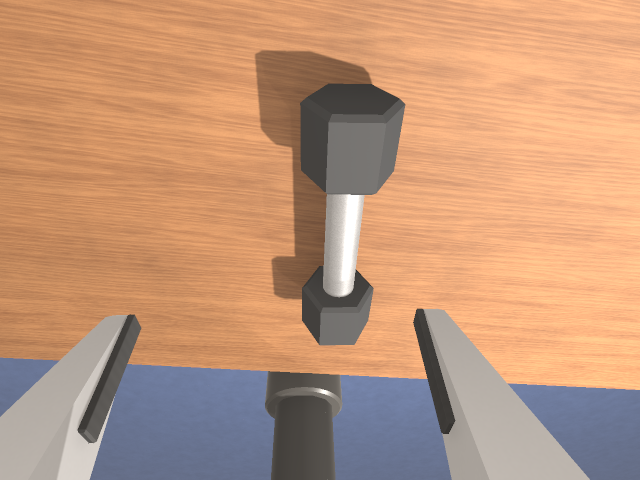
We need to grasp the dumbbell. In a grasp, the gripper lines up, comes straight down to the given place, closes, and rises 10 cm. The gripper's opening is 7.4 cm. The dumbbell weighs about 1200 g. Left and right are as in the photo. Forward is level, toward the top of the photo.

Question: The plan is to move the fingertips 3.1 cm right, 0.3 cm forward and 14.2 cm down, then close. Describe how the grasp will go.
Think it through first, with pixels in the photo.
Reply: Open fingertips: [280, 103] and [416, 102]
Their height above the table: 2.2 cm
Way in: clear.
The fingers overlap it by 2.7 cm from their tips.
Width at the pads: 5.6 cm
Once gripped, the pads press on it head-on.
Weight: about 1200 g
Center of mass: [342, 236], 9.3 cm horizontally from the middle of where it's gripped
That's more twist than the pads can resist.
Answer: It swings in the fingers, since they grip too far from its center of mass.
